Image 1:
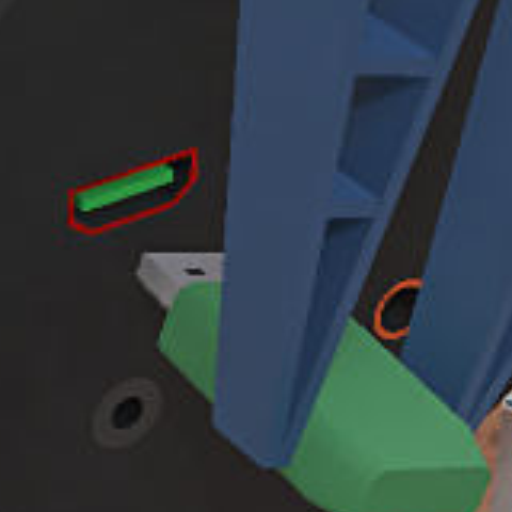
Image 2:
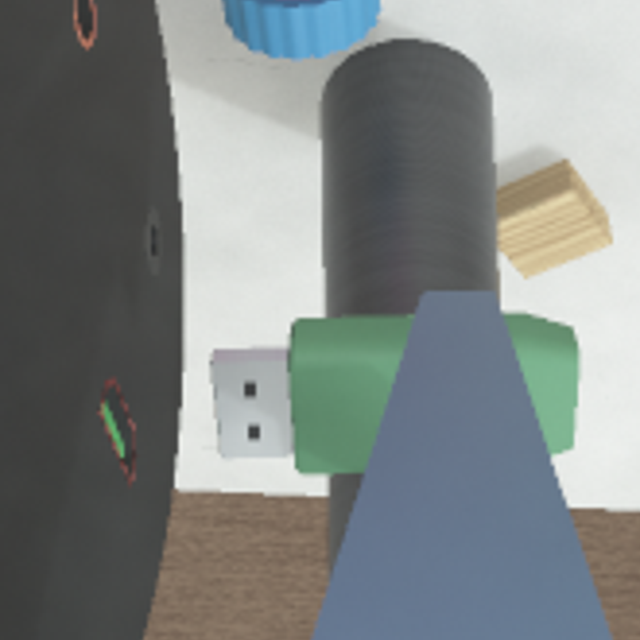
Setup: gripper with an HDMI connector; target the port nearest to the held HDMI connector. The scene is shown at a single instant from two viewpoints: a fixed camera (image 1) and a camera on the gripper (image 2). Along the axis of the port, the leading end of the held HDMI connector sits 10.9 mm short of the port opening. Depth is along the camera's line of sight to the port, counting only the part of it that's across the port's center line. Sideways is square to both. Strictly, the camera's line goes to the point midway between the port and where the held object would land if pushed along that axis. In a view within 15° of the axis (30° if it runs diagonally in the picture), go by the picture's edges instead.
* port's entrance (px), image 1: (132, 194)
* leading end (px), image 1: (190, 269)
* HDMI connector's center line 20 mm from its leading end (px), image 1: (295, 372)
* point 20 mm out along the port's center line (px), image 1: (240, 288)
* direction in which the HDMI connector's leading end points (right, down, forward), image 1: [-0.46, -0.53, 0.71]
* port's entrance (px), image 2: (120, 427)
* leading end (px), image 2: (217, 400)
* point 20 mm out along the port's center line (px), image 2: (292, 420)
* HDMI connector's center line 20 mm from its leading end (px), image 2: (386, 394)
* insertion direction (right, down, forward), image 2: [-1.00, 0.04, -0.02]
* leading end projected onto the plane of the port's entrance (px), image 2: (124, 404)
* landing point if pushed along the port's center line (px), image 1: (132, 219)

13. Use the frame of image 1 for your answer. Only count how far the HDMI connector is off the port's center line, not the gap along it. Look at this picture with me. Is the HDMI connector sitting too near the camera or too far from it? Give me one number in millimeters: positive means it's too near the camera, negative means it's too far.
-2.5 mm

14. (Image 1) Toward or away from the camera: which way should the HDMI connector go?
Toward the camera

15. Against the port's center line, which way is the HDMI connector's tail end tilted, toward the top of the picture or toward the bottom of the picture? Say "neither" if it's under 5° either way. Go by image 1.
neither

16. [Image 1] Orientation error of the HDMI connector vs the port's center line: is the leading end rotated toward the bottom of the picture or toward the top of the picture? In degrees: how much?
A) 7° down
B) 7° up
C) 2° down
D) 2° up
D

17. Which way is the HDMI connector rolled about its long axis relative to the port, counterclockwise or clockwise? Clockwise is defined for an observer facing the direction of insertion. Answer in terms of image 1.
clockwise

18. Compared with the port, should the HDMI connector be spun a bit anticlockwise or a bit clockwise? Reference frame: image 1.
anticlockwise

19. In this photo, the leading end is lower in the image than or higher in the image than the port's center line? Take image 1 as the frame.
lower

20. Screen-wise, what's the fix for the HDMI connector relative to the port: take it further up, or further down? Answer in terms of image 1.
Take it further up on the screen.
